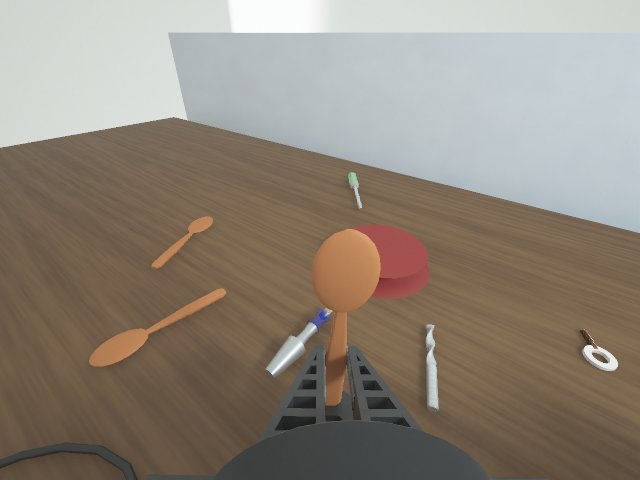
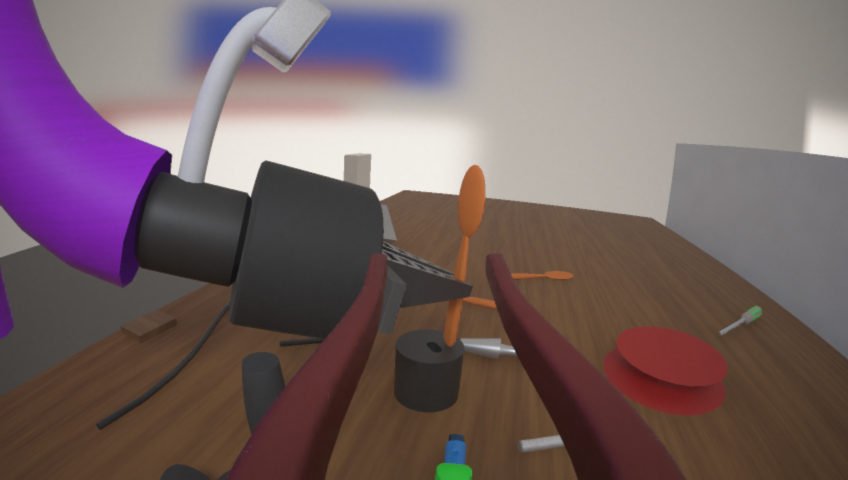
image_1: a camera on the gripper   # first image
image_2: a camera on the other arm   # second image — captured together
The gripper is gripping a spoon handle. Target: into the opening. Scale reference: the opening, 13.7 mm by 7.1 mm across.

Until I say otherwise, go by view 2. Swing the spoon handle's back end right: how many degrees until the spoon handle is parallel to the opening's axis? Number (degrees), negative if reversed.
-3
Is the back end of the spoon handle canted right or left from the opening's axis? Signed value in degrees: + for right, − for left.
3
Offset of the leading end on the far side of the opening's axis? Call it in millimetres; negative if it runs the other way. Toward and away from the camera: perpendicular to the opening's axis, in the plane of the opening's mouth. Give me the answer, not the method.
5
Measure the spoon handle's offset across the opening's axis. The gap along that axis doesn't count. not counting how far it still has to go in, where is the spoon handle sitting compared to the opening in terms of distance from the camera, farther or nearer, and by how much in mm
farther, 5 mm
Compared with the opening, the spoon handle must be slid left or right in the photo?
Left
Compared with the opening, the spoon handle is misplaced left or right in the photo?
Right
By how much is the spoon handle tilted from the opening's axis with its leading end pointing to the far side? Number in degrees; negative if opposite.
0
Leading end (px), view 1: [330, 403]
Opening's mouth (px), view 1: [330, 422]
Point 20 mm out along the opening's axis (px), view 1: [332, 403]
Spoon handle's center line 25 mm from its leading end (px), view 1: [333, 376]
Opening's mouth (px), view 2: [434, 347]
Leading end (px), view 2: [448, 343]
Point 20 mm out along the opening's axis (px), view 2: [436, 318]
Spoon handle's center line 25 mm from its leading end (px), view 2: [454, 308]
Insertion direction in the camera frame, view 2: [-0.06, 0.97, 0.25]
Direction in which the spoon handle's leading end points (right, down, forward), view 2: [-0.11, 0.96, 0.27]
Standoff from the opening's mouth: 1 mm
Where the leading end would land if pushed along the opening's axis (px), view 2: [448, 344]
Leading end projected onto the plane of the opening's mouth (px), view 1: [330, 403]
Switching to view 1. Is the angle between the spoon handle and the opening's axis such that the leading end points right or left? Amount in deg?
2° left
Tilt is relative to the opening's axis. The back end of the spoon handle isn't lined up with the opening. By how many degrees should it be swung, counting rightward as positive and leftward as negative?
-2°
